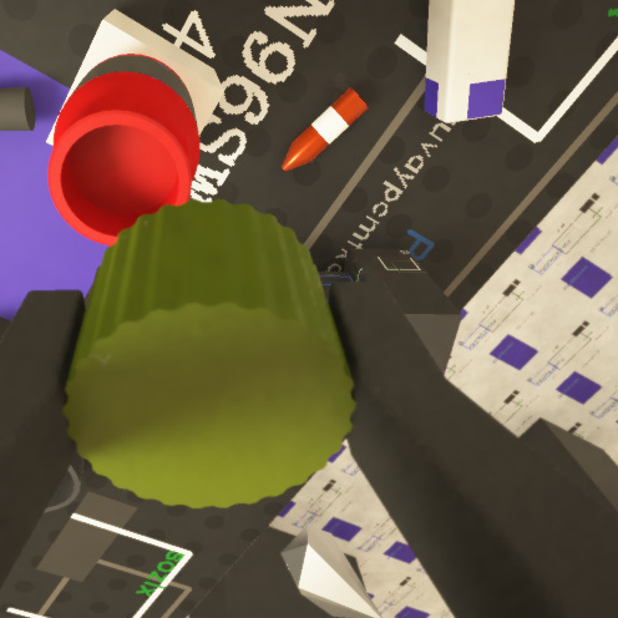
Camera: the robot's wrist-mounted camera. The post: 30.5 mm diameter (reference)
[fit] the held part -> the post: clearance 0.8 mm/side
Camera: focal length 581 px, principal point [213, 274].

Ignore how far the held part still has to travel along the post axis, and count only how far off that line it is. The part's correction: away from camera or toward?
Toward the camera.

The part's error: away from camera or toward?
Away from the camera.

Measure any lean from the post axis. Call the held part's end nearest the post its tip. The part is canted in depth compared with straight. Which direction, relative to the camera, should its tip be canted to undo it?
Away from the camera

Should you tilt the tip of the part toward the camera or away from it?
away

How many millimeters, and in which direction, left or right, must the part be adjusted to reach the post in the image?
16.8 mm, left

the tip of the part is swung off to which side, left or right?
right
